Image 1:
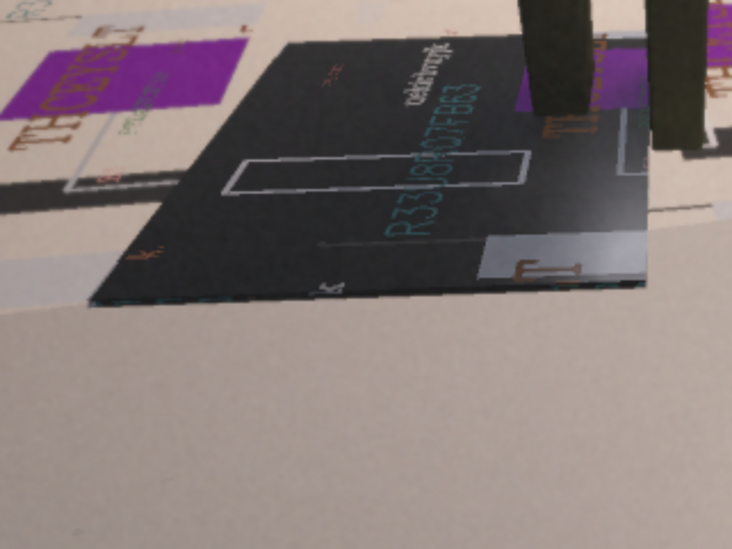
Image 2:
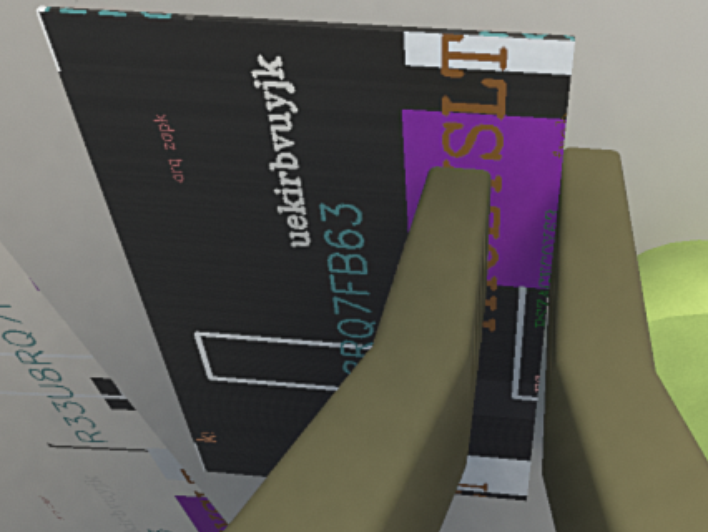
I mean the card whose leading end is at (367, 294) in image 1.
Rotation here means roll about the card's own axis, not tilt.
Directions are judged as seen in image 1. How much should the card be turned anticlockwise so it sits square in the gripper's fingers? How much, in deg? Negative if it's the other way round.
0.4
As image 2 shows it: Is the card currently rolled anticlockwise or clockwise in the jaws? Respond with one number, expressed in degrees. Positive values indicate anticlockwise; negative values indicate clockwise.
0.4
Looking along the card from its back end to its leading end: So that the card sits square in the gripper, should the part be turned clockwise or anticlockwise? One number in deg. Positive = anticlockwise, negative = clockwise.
-0.4
